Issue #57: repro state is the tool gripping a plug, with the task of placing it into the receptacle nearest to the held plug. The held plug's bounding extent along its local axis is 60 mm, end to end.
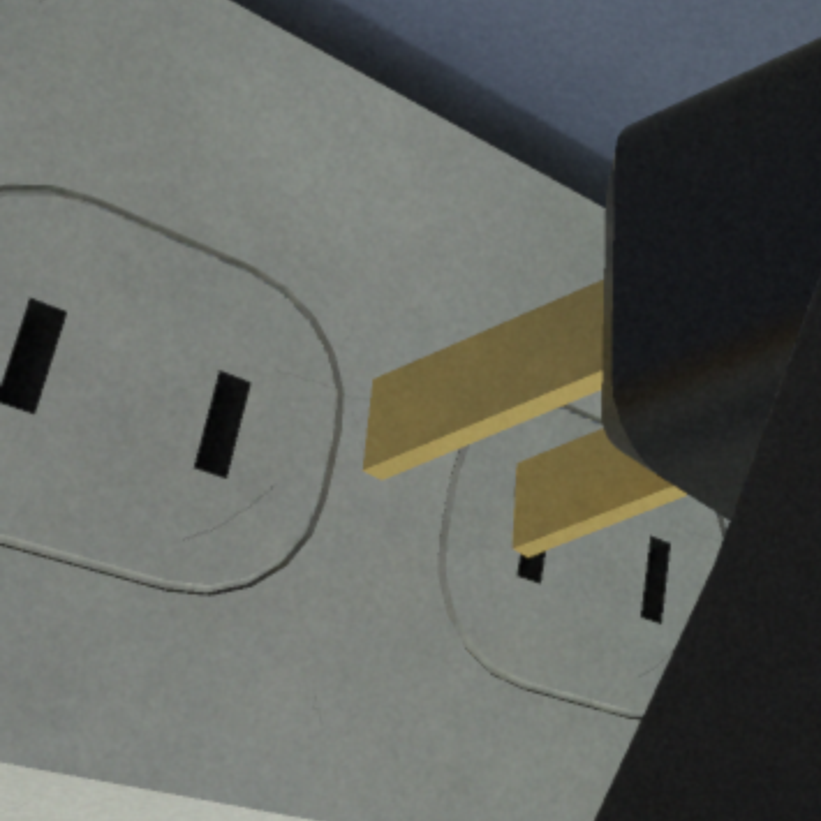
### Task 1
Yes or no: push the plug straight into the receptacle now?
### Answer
No. Swing the plug's rear end 14° toward the camera, pivoting on its leading end. Move the plug 12.1 mm up in the image and 4.0 mm toward the camera. Then slide it straight in.

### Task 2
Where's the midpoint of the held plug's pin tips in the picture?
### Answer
[448, 473]

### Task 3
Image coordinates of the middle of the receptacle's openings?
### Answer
[131, 391]

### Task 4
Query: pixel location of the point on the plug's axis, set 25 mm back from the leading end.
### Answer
[791, 332]

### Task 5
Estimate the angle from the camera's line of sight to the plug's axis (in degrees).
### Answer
53°

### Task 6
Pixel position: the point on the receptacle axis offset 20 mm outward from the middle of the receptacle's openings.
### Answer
[322, 306]

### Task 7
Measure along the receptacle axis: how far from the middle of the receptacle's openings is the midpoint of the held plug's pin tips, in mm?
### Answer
19.4 mm

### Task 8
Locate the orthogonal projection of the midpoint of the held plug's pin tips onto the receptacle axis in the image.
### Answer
[316, 309]

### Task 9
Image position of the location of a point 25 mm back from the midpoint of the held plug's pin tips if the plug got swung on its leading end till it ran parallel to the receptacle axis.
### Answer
[743, 369]

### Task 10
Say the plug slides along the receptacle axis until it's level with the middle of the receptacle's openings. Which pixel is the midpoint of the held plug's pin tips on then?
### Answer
[260, 539]
